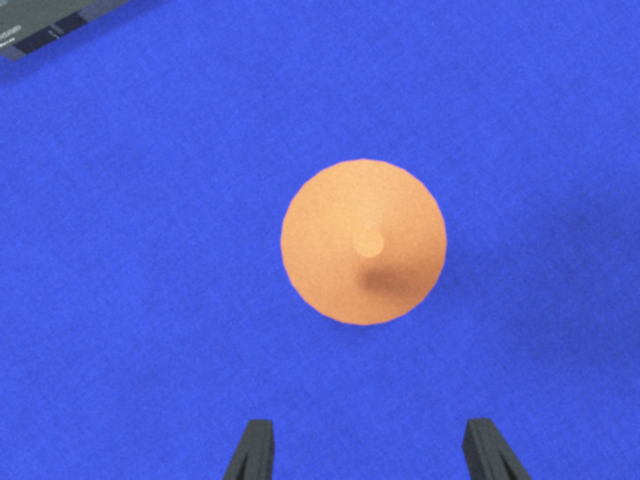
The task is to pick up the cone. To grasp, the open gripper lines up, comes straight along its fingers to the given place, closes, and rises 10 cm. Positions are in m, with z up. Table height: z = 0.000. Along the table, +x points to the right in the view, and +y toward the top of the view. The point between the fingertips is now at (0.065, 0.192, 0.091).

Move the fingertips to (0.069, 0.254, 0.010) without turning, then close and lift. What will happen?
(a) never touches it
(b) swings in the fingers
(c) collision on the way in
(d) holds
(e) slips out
c

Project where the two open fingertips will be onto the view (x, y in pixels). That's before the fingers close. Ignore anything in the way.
(306, 219) and (420, 217)

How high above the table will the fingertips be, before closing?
0.010 m

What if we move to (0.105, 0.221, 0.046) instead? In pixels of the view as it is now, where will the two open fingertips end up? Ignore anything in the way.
(397, 305) and (537, 303)

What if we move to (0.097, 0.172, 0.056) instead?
(379, 448) and (527, 448)

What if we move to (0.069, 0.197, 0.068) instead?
(294, 387) and (454, 386)

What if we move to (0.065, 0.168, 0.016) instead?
(295, 416) and (412, 415)

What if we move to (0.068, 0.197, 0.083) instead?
(288, 403) and (465, 402)
